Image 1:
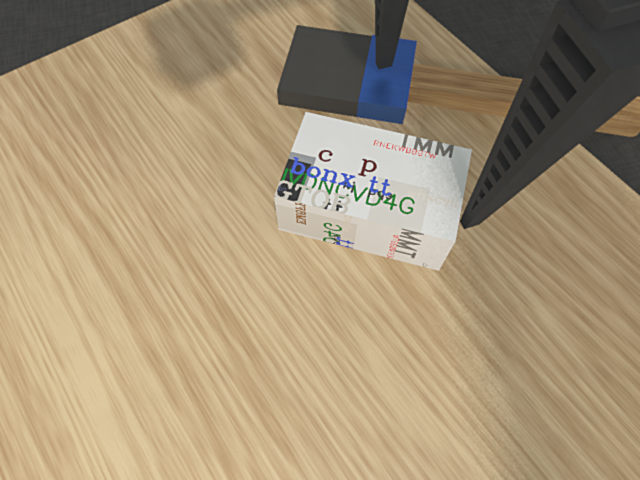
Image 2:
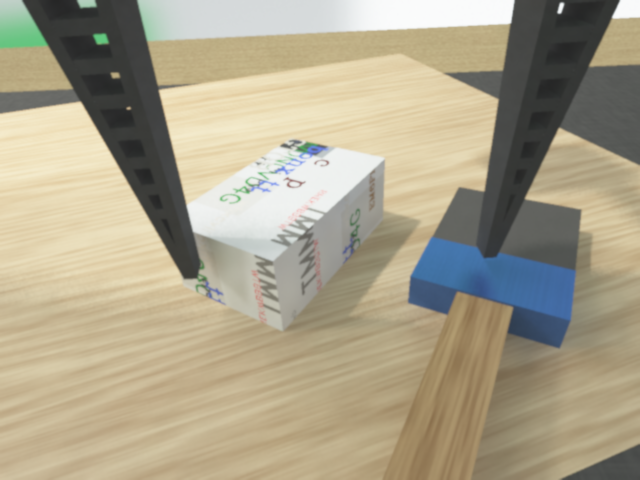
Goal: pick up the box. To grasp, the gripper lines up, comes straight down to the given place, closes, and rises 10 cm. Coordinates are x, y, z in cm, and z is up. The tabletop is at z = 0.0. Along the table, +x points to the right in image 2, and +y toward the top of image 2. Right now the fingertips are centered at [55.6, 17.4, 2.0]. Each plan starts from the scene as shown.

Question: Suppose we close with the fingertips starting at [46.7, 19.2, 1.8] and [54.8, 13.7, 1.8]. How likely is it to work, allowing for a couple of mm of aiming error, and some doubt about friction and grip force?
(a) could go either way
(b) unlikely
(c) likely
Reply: b

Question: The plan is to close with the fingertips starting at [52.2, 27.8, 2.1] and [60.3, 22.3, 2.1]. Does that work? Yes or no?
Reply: No

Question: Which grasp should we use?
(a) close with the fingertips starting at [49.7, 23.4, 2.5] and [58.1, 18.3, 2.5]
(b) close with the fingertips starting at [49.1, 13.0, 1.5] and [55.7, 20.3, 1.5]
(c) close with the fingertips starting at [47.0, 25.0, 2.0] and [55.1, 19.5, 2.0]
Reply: (a)

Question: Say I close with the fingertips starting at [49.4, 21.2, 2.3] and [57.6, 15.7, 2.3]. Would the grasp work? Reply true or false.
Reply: true

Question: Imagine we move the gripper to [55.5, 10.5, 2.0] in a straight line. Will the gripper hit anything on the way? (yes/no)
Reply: no

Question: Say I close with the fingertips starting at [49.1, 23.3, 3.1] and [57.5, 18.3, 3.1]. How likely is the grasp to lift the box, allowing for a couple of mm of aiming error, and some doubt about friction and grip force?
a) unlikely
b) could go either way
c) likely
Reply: b

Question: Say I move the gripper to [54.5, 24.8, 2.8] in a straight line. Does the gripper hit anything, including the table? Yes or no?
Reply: Yes

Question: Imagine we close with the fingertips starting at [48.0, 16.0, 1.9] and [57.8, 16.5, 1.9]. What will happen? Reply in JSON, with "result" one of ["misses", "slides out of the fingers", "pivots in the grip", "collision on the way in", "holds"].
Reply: {"result": "slides out of the fingers"}

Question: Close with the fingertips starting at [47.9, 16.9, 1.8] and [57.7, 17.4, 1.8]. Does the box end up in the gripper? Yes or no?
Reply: No

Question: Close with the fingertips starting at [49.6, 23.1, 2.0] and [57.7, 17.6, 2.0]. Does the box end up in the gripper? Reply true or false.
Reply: true
